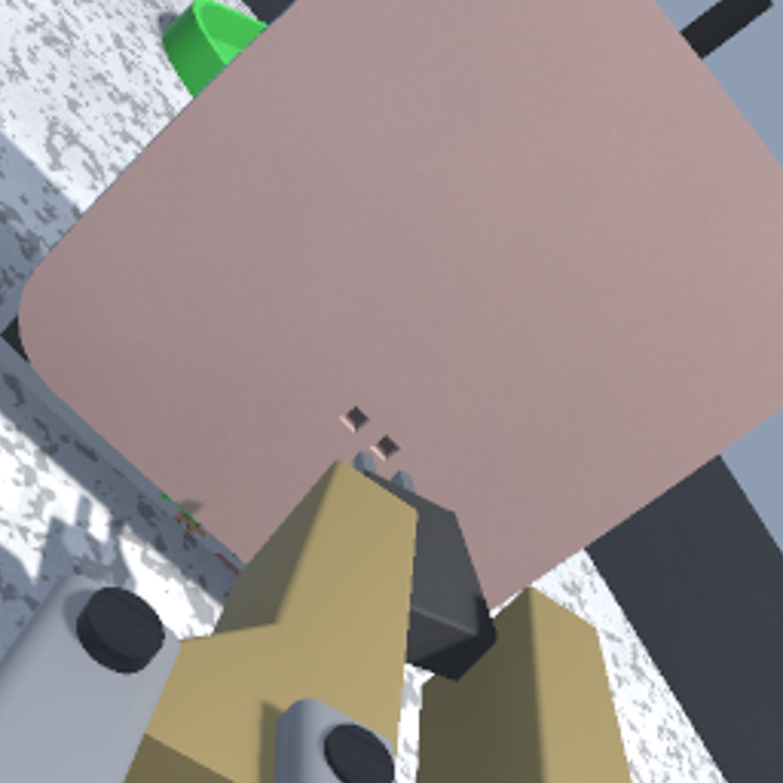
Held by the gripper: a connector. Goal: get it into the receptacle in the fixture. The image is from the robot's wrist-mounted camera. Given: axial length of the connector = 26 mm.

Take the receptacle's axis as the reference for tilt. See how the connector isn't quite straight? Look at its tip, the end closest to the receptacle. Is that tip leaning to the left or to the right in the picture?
Left
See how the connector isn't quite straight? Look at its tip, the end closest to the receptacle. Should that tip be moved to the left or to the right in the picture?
Right
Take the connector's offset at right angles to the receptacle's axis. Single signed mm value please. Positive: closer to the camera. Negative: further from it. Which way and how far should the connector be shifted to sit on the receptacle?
-2.5
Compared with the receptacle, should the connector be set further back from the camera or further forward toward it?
Further back
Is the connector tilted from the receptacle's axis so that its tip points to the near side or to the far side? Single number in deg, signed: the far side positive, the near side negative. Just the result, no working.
-4
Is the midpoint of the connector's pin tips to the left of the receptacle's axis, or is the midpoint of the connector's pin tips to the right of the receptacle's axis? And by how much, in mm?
Right, 1.9 mm
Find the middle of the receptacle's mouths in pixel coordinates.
[369, 433]
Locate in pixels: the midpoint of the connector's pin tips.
[381, 467]
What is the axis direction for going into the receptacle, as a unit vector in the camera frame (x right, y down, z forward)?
[-0.01, -0.48, 0.88]
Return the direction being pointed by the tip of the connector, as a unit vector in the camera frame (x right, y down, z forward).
[-0.24, -0.56, 0.79]
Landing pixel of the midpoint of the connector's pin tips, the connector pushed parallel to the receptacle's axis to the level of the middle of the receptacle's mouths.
[389, 417]
